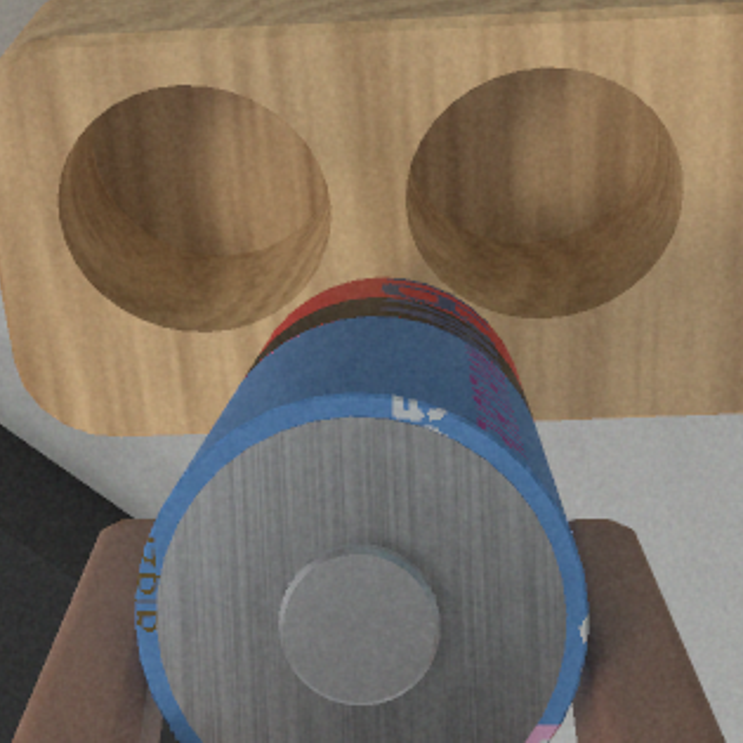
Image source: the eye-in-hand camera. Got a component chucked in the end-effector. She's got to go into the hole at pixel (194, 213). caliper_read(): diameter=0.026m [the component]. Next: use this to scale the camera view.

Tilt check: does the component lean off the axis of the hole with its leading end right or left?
right
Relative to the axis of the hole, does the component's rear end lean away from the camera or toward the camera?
toward
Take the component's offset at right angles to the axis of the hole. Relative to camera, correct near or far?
Near
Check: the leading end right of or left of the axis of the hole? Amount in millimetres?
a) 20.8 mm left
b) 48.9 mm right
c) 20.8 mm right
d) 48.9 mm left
c
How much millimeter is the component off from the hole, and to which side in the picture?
20.8 mm to the right
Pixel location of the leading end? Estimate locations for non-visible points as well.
[384, 414]
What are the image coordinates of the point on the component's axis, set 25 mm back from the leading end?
[375, 492]
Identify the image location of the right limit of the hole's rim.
[329, 232]
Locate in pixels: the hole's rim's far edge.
[182, 330]
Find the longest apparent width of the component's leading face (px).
278
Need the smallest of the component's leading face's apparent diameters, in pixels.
272
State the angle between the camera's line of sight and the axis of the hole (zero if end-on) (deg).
26.8
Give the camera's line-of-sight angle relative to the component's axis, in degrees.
13.4
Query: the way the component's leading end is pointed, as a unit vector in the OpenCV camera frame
[0.05, -0.06, 1.00]
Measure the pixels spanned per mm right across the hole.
10.1
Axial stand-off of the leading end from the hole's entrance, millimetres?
14.1 mm
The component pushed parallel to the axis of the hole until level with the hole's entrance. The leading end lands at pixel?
[385, 337]
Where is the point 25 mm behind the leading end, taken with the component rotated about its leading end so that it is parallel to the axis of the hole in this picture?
[383, 599]
